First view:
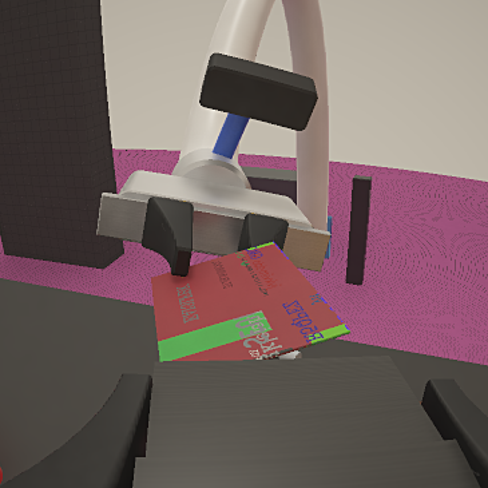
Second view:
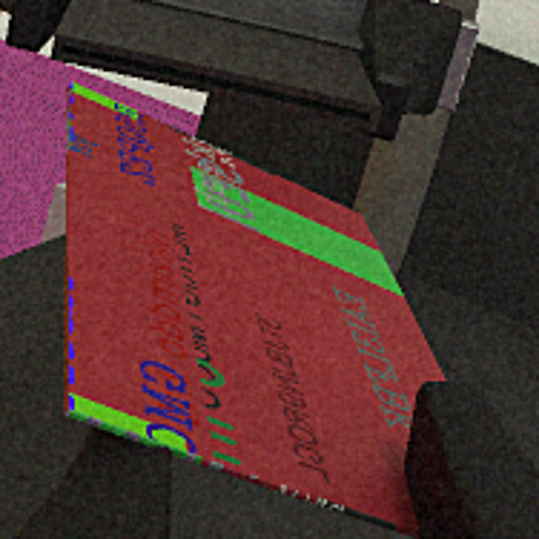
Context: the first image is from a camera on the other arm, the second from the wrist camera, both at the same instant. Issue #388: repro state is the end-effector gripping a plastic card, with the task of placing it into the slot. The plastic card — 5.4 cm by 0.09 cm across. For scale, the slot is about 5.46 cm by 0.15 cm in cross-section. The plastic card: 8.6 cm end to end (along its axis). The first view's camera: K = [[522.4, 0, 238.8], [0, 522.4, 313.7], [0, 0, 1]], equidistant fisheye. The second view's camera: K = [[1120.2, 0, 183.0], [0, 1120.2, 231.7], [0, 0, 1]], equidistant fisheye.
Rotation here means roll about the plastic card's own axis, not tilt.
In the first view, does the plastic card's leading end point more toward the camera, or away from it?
toward

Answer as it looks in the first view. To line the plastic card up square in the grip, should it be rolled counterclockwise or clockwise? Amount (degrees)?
clockwise, 25 degrees
